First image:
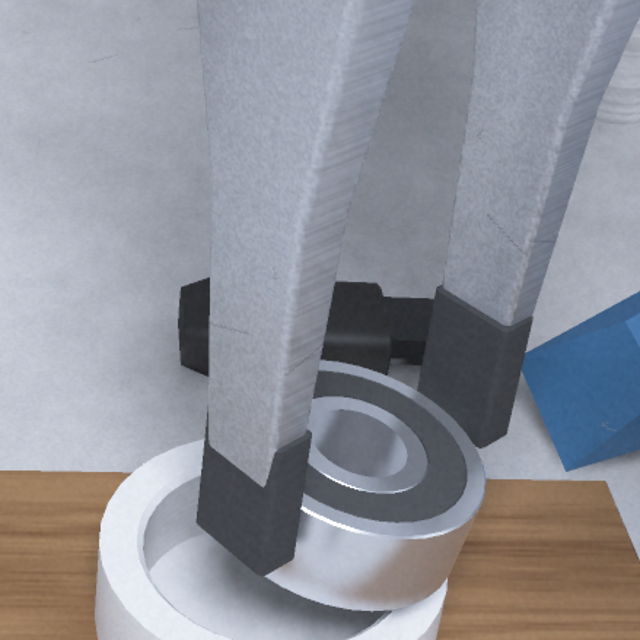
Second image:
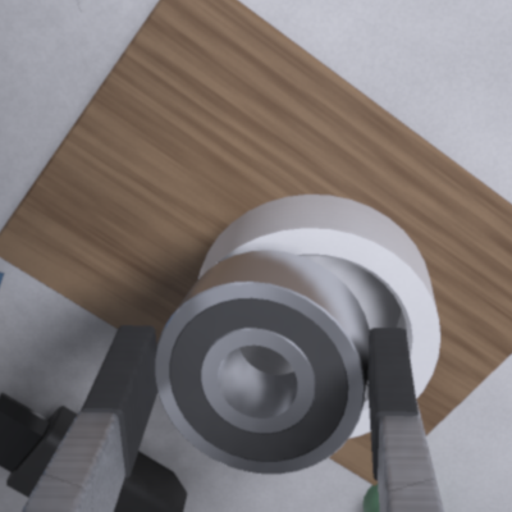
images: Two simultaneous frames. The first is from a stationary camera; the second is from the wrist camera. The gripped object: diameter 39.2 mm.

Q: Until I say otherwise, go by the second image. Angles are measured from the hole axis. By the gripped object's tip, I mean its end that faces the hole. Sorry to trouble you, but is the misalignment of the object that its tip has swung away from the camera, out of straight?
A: Yes

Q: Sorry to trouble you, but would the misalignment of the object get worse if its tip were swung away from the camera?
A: Yes

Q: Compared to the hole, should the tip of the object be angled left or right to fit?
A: Left.

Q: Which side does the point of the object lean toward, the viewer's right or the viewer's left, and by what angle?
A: The viewer's right, 7.9°

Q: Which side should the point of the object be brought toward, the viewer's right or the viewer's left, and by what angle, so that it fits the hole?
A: The viewer's left, 7.9°

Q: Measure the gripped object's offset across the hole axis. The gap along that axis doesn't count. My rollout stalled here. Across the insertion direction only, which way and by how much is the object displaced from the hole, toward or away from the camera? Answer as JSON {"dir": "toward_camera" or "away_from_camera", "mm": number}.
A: {"dir": "toward_camera", "mm": 3.3}

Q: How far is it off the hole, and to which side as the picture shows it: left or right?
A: 7.8 mm to the left

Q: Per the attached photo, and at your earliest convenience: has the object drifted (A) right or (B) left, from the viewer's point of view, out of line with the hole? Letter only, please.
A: B
